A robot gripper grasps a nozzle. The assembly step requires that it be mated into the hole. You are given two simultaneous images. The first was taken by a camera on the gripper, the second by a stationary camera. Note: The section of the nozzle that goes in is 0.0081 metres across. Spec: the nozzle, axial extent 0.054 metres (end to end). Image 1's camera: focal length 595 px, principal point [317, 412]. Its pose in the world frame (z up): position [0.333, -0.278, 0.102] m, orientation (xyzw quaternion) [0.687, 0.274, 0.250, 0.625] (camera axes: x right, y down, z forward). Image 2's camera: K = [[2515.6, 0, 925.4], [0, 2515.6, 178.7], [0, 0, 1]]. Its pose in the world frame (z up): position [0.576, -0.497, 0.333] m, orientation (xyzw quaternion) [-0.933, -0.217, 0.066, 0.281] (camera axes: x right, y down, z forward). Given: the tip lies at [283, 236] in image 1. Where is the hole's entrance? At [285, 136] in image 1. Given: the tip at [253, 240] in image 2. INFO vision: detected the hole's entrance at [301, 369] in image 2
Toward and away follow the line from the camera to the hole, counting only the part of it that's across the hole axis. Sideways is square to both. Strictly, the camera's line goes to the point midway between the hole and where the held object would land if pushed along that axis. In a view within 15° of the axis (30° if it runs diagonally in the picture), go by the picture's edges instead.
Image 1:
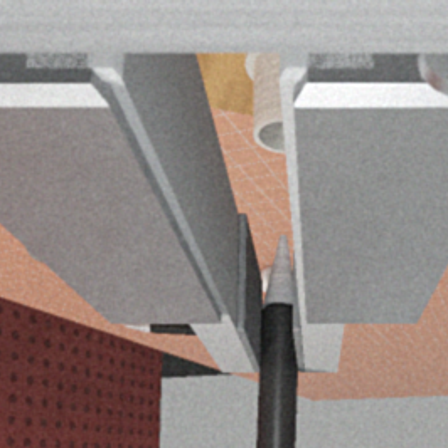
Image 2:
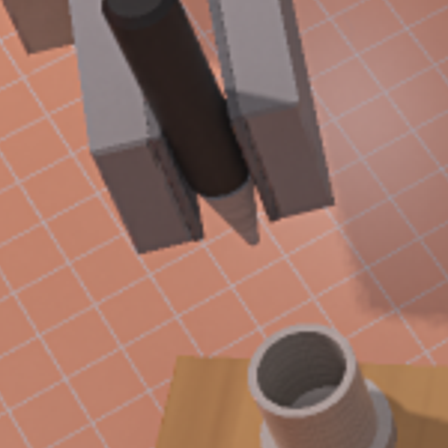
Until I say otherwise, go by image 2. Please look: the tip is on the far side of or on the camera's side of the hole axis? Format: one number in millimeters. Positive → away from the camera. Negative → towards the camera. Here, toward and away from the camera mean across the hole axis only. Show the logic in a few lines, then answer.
Image 2: tip at [253, 240], hole at [301, 369]
Image 1: tip at [283, 236], hole at [285, 136]
Let g be the gap along the axis, d the offset away from image 2's camera, and s the offset to the right in image 2
s ≈ 0.8 mm
In image 2 it looks 18.2 mm out along the axis: 0.53 g + 0.85 d = 18.2
In image 1 it looks 20.3 mm out along the axis: 0.86 g - 0.49 d - 0.11 s = 20.3
Solving: g = 26.5 mm, d = 4.9 mm
So: 4.9
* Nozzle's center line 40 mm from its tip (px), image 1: [277, 413]
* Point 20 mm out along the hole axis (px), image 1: [284, 218]
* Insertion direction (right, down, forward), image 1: [0.00, -1.00, 0.09]
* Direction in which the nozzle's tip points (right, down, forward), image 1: [0.03, -0.99, 0.10]
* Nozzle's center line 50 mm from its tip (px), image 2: [144, 13]
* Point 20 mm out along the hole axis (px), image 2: [270, 296]
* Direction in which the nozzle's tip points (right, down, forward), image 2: [0.03, 0.55, 0.83]
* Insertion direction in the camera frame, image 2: [0.00, 0.55, 0.83]
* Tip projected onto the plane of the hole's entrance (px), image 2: [295, 340]
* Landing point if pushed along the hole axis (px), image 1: [283, 124]
